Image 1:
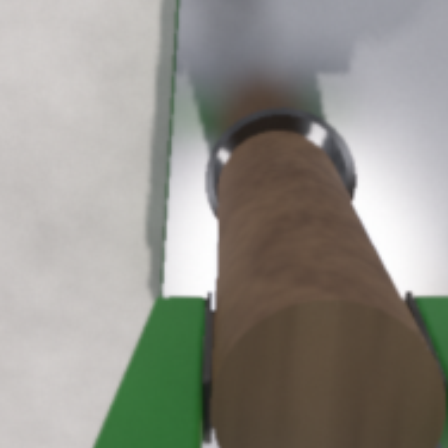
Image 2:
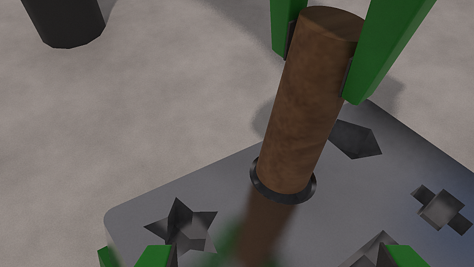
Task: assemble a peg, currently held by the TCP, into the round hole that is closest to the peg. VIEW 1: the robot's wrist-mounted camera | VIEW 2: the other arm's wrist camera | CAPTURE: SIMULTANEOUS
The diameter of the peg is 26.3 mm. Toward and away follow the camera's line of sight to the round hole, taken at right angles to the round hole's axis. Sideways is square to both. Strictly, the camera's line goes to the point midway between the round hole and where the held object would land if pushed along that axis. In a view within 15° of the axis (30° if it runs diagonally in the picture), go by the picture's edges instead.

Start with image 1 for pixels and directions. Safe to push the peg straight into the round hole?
Yes. It's lined up and straight, so guide it straight in.
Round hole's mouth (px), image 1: (280, 182)
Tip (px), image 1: (278, 189)
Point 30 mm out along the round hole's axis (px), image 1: (293, 232)
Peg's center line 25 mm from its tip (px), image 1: (288, 232)
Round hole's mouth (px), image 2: (283, 176)
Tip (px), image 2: (282, 172)
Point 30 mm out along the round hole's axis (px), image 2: (299, 131)
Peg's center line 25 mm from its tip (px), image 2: (295, 135)
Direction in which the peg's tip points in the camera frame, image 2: [-0.15, 0.73, 0.67]
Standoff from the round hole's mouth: 3 mm
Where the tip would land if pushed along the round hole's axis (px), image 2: (281, 176)
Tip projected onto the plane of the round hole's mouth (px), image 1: (277, 185)
